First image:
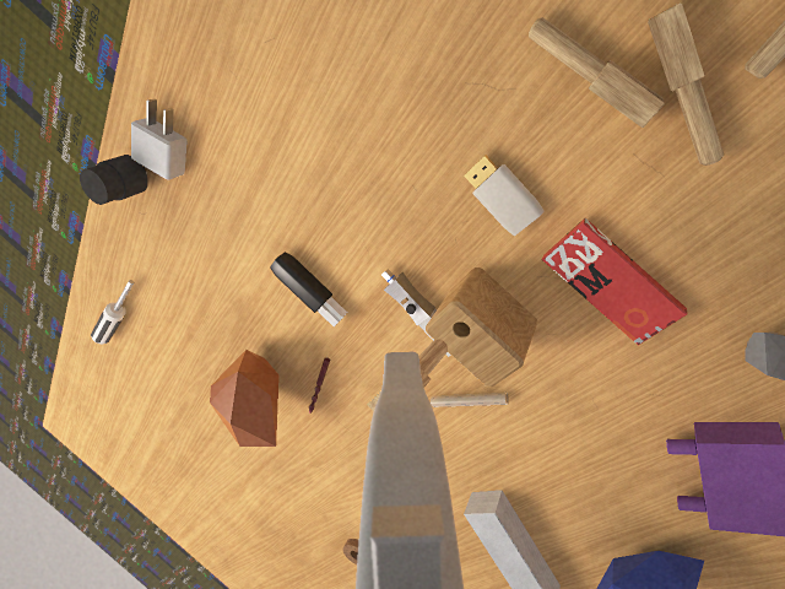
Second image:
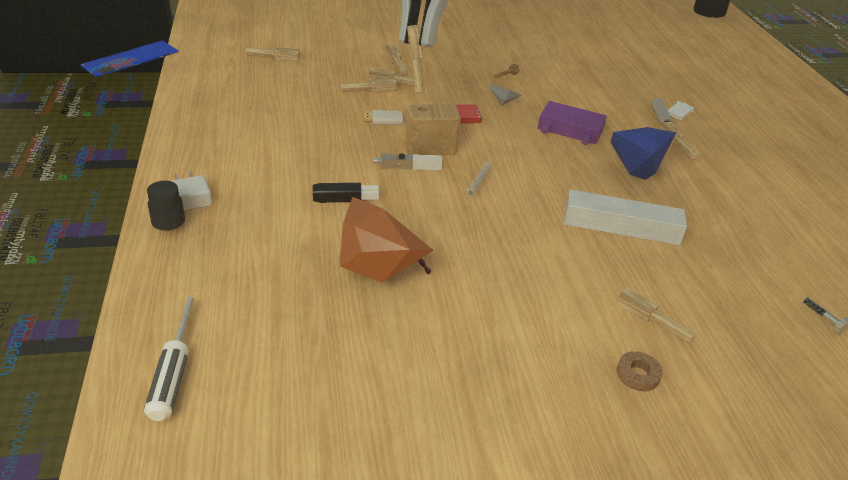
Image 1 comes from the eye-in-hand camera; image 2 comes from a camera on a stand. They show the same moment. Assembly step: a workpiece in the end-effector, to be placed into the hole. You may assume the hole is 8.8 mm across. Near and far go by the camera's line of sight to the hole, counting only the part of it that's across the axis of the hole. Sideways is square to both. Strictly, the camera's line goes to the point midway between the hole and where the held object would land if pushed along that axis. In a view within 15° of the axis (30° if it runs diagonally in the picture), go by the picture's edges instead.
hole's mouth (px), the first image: (461, 329)
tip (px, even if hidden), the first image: (440, 346)
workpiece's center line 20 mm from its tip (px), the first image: (424, 363)
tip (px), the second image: (419, 92)
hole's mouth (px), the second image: (422, 109)
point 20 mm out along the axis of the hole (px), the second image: (424, 89)
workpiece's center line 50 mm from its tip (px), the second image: (415, 37)
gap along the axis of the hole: 18.6 mm
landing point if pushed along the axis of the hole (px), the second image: (418, 110)
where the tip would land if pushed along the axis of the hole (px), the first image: (452, 326)
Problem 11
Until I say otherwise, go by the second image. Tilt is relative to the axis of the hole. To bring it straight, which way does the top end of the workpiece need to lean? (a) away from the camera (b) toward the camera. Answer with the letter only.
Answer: b
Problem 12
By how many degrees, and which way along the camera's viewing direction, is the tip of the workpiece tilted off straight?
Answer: 7° toward the camera
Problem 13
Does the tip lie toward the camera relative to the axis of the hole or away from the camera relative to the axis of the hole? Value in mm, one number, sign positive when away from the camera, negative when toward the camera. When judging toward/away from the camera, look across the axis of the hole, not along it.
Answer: -2.8
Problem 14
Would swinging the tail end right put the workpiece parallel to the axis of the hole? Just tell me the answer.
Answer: yes
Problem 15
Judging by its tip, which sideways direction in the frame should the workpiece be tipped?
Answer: Left
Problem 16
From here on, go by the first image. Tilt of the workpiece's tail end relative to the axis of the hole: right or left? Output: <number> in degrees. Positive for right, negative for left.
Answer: -5
